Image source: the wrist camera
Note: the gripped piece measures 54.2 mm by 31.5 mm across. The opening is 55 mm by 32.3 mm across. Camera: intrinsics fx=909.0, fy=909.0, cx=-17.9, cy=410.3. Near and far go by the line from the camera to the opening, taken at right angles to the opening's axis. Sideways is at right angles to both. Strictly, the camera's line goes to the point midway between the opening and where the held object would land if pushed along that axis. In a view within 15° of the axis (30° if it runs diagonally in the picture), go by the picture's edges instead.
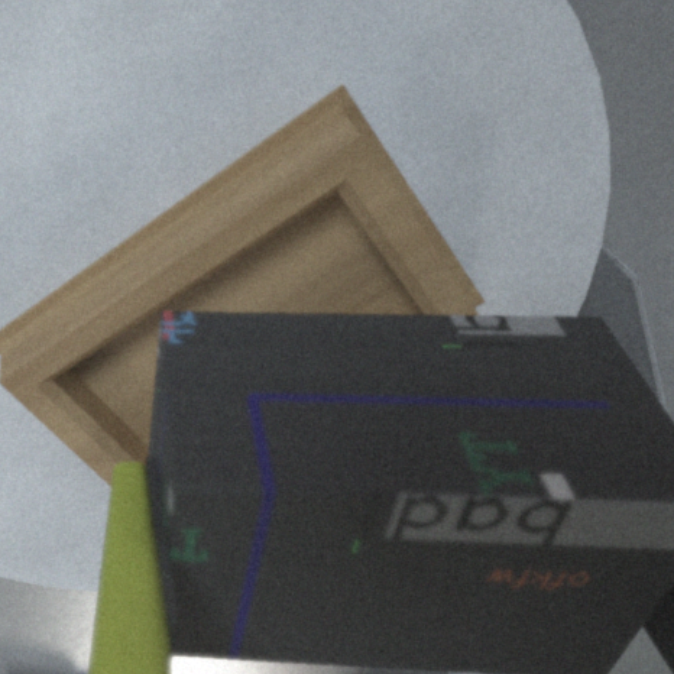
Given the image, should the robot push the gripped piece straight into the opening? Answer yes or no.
No. Swing the gripped piece's rear end 4° right, pivoting on its leading end. Roll it 39° counterclockwise, as seen from its rear end. Move the gripped piece 13.1 mm left and 5.6 mm away from the camera. Then slide it straight in.
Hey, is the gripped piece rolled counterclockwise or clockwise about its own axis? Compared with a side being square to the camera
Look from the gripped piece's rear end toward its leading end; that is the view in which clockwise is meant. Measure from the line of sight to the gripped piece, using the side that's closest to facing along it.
clockwise
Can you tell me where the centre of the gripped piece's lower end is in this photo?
(348, 404)
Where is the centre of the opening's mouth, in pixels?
(238, 362)
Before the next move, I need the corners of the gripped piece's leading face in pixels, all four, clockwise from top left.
(160, 309), (600, 314), (516, 488), (145, 476)
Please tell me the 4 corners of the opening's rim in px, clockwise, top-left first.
(52, 386), (340, 196), (438, 335), (159, 490)
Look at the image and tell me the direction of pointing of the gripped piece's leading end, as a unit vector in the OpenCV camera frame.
[0.10, -0.66, 0.74]
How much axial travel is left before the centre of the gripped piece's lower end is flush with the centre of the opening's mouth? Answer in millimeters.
24.8 mm
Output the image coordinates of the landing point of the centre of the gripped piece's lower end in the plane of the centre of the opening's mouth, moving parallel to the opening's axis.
(308, 309)
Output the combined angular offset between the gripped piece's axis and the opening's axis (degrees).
4
